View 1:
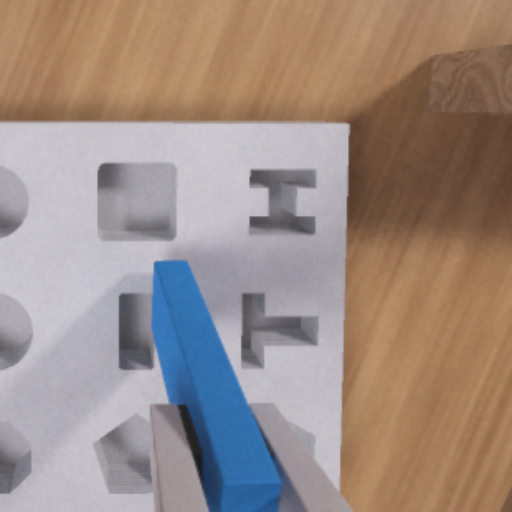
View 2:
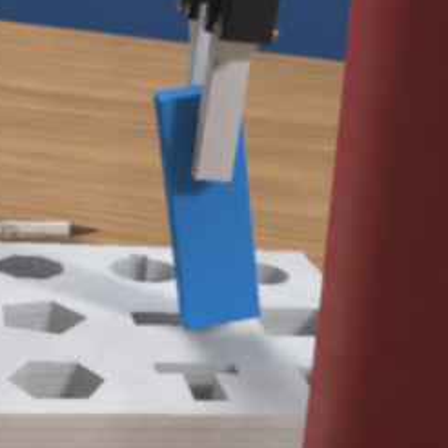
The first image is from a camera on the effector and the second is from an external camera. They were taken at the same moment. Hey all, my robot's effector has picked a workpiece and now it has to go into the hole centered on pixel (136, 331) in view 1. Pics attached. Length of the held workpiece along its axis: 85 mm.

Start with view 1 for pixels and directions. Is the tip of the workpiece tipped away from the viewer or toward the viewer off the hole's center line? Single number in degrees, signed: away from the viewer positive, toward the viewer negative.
-12.8
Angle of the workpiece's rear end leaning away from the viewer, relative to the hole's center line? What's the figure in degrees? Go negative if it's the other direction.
+12.8
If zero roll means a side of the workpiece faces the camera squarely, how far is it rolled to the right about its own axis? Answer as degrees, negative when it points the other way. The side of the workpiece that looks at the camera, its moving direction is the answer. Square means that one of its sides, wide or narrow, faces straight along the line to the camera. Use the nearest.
+18.0
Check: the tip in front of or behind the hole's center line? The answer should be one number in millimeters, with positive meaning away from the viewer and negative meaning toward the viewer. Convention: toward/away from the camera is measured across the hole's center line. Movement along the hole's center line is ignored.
-12
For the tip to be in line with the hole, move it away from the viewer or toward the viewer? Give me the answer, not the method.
Away
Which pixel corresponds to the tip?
(169, 295)
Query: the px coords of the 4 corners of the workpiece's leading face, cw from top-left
(153, 260), (187, 259), (183, 328), (150, 329)
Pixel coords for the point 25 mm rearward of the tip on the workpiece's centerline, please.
(183, 341)
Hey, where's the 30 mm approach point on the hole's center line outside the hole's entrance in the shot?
(144, 373)
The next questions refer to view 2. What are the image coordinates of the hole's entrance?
(170, 319)
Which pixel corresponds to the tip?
(220, 317)
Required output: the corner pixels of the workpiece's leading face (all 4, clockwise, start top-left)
(179, 317), (252, 303), (261, 317), (186, 331)
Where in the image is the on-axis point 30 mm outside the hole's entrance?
(178, 241)
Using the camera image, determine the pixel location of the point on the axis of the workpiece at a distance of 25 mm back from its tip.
(213, 253)
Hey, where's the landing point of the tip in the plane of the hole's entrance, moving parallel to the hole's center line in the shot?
(218, 331)
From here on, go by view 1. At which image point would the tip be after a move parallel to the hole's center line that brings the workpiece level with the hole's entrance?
(166, 289)
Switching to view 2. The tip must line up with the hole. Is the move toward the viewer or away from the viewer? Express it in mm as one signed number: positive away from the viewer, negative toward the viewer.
+7
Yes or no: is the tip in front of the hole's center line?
Yes
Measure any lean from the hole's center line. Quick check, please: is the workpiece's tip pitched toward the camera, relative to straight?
No
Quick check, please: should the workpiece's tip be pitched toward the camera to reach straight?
Yes
